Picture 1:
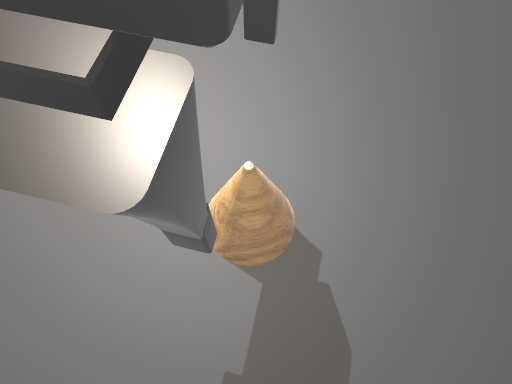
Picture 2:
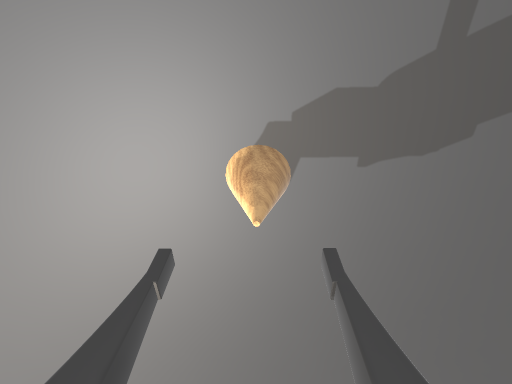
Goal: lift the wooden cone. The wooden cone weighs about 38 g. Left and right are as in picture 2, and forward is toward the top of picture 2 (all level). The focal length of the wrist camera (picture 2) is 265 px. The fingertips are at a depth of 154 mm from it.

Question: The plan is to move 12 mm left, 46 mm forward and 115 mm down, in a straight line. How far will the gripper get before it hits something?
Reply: About 100 mm

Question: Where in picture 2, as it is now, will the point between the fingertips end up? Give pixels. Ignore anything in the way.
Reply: [238, 125]

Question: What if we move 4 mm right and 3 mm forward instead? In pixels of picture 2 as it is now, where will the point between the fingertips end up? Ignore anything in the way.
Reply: [254, 252]

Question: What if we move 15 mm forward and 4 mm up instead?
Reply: [245, 240]

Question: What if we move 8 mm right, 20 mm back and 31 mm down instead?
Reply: [261, 247]

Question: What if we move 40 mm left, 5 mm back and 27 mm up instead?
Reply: [166, 299]

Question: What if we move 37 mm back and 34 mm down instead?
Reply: [250, 261]

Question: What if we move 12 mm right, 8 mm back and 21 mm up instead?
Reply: [268, 296]

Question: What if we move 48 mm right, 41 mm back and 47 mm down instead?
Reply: [310, 255]

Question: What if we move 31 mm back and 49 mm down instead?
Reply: [250, 242]
